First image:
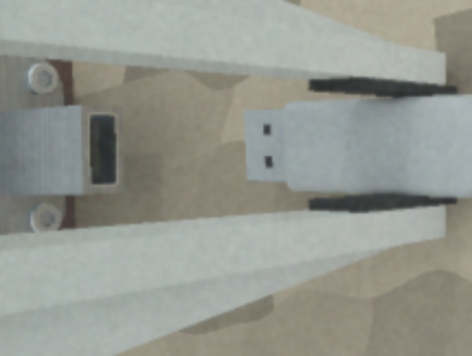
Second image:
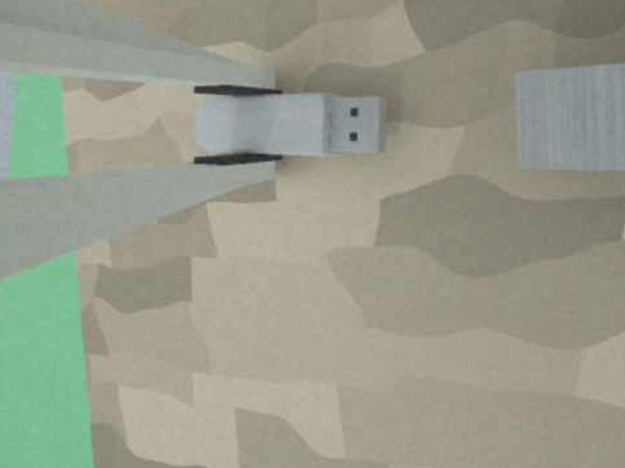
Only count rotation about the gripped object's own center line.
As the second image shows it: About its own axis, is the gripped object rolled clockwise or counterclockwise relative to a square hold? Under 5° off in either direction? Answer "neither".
neither

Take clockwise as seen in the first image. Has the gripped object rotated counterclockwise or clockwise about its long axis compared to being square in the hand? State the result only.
counterclockwise
